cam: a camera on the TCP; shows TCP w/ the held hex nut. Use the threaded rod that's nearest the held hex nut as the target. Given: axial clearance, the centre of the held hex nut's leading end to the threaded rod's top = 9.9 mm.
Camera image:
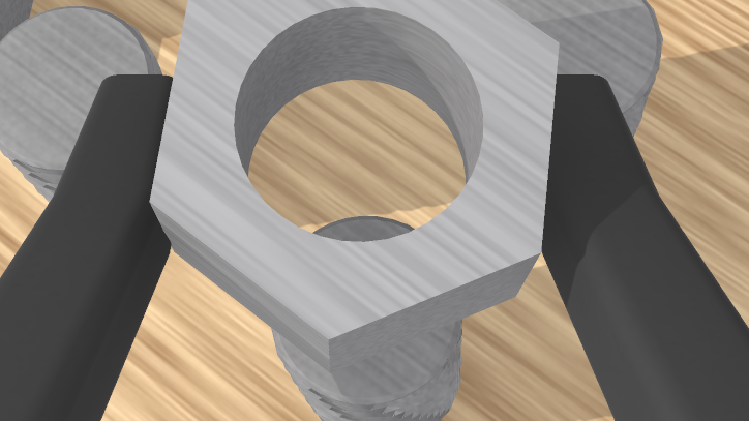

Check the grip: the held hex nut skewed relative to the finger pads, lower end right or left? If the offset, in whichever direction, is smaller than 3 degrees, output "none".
none

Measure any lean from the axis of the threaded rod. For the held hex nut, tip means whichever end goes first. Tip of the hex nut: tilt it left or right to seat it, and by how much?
Right by 4°

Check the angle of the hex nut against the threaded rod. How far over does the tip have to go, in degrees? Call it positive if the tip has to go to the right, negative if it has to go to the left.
+4°

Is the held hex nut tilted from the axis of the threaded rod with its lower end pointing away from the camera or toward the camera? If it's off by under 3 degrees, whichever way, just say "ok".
ok

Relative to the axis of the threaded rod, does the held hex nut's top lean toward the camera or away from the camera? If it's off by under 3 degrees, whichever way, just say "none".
none

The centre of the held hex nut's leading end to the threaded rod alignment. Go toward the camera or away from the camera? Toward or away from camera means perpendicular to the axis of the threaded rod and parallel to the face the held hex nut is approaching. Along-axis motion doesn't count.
toward

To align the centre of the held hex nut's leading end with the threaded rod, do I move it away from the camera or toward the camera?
toward
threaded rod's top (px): (365, 306)
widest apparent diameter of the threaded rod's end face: 181 px
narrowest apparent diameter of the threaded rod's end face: 177 px
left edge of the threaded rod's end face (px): (276, 326)
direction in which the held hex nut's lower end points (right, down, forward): [0.00, 0.34, 0.94]
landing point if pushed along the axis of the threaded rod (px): (362, 210)
